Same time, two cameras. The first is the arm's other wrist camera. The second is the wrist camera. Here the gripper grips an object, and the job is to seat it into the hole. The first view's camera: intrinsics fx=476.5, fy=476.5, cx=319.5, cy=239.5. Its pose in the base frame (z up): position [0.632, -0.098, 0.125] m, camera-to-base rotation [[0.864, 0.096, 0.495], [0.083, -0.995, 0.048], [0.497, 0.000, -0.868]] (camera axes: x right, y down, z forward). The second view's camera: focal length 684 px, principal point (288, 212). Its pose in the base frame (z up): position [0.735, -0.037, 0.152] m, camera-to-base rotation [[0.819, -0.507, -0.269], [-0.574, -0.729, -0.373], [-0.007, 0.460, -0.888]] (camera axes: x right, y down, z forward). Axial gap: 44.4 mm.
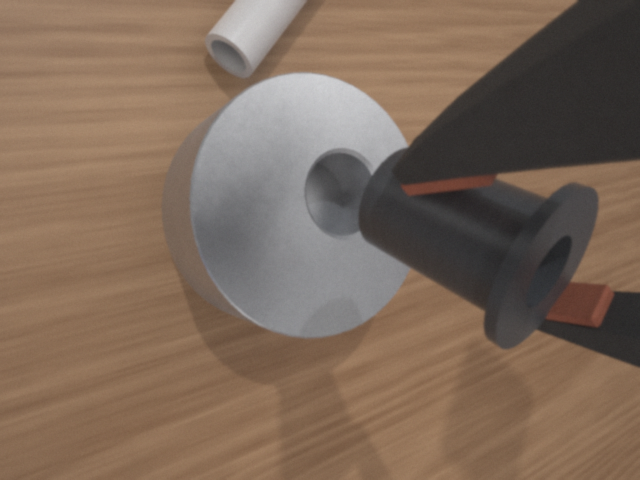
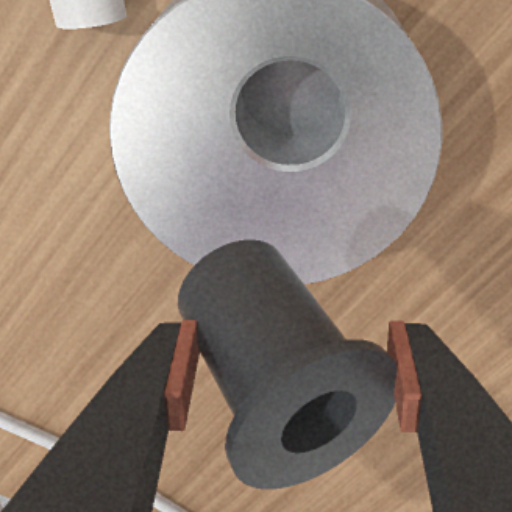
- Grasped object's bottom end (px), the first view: (396, 198)
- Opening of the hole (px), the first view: (345, 194)
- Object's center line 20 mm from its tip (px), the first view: (487, 242)
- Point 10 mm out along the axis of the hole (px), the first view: (365, 190)
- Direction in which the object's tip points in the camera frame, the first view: [-0.65, -0.42, 0.63]
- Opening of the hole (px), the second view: (290, 116)
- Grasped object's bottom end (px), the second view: (233, 287)
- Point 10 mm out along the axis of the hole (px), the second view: (289, 132)
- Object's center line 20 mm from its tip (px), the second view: (285, 369)
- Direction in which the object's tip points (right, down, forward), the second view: [-0.45, -0.54, 0.71]
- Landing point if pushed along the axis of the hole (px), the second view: (248, 179)
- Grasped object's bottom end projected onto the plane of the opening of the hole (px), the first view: (291, 210)

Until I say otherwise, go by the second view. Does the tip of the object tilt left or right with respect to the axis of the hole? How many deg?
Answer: 28 degrees left

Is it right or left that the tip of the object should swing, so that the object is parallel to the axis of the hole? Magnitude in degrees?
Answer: 28 degrees right

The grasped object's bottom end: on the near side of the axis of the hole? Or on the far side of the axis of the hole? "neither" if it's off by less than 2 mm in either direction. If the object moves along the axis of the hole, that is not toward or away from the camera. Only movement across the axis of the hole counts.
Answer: Far side

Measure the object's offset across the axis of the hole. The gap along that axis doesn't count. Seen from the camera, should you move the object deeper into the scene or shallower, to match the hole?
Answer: Shallower

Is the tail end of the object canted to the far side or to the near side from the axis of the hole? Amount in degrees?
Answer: 7 degrees to the far side

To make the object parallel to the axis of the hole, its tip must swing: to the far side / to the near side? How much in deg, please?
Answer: 7 degrees to the far side

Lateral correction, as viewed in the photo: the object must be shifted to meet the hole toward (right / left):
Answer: Right
